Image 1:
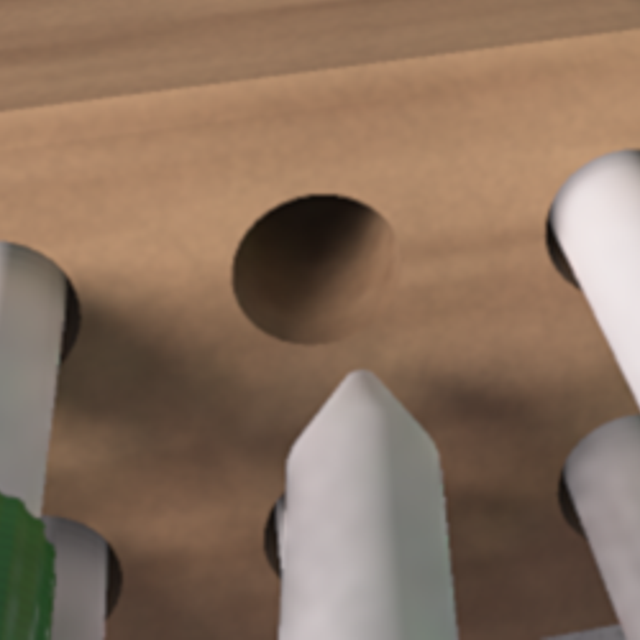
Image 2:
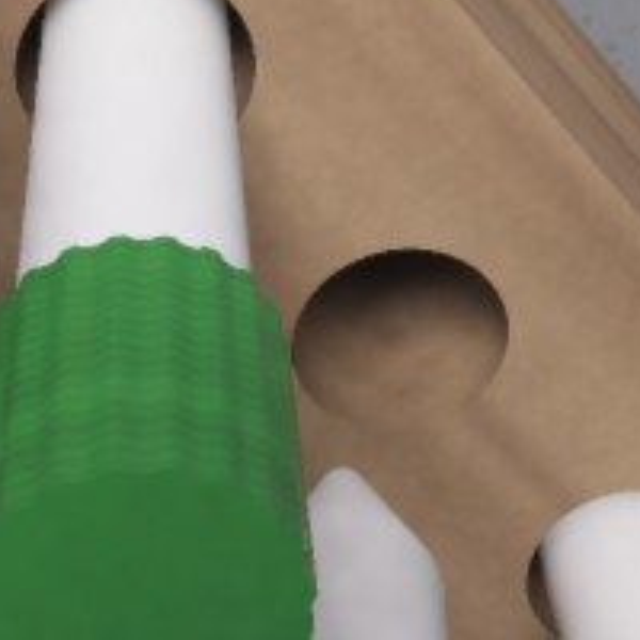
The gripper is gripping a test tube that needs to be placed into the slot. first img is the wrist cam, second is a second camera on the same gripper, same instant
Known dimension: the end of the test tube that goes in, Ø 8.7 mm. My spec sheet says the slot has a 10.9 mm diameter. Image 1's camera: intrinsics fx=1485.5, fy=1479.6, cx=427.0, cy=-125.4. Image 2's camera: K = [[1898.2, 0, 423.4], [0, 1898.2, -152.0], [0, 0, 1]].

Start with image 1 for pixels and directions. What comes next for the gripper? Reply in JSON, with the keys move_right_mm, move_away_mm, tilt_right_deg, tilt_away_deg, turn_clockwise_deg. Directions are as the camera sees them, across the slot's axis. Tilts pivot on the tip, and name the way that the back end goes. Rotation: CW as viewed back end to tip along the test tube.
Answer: {"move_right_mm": -1.3, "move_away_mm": -5.7, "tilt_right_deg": 6, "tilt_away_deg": 0, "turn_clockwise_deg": 0}

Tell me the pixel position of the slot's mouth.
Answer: (317, 270)

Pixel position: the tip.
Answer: (361, 385)

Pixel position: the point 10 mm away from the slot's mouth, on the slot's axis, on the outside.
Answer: (334, 364)

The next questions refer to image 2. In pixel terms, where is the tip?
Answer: (342, 487)

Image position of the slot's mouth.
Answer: (401, 341)

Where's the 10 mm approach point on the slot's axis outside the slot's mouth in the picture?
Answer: (429, 478)

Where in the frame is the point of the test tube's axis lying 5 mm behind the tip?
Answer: (344, 556)

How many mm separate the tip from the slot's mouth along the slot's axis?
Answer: 4.5 mm

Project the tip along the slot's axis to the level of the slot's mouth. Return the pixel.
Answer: (333, 425)

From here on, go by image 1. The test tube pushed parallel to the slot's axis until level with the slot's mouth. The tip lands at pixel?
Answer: (352, 342)
